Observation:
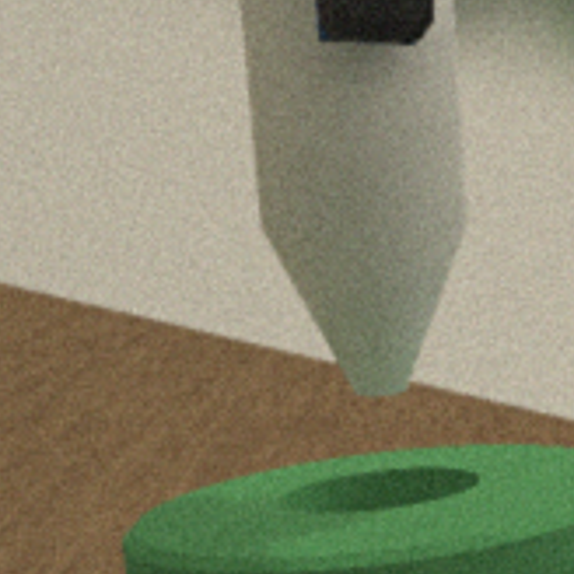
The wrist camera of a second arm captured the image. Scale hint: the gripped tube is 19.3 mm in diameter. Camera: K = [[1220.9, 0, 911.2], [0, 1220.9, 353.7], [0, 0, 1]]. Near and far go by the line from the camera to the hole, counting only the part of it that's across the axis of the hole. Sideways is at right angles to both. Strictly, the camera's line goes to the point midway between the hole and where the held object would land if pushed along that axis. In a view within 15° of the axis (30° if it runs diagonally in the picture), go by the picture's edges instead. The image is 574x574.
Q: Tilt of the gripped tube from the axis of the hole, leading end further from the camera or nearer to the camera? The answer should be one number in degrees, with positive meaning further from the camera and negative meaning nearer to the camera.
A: 2
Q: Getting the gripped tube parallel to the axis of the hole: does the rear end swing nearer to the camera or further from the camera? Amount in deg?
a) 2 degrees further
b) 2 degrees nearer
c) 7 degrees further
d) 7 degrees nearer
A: a
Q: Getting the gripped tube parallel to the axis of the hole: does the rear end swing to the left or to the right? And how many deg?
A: left, 1 degree
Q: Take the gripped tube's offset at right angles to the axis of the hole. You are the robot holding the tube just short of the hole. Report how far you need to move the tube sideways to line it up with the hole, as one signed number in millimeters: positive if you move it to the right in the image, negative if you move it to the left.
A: -0.7 mm
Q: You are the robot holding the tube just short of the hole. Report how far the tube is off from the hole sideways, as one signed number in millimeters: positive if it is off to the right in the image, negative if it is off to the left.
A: +0.7 mm
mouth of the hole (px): [382, 488]
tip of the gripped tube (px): [381, 391]
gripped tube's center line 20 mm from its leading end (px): [365, 198]
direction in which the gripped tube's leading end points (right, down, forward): [0.01, 0.99, 0.16]
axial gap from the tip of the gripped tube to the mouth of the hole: 10.9 mm
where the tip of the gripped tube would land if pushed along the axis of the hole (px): [390, 493]
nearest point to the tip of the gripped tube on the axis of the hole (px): [373, 388]
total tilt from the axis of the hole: 2 degrees
